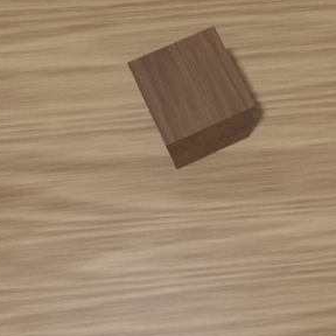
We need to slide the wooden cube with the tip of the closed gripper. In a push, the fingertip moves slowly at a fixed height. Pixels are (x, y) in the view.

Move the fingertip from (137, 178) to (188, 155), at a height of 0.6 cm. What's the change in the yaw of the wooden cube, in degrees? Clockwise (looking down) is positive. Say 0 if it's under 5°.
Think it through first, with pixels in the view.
In the view, it goes mostly right.
The center of mass is at (193, 103). Projected to the push's height, it's at (196, 115).
The push's line passes below the center of mass.
Pushing right, below the center of mass, turns it counterclockwise.
Answer: -20
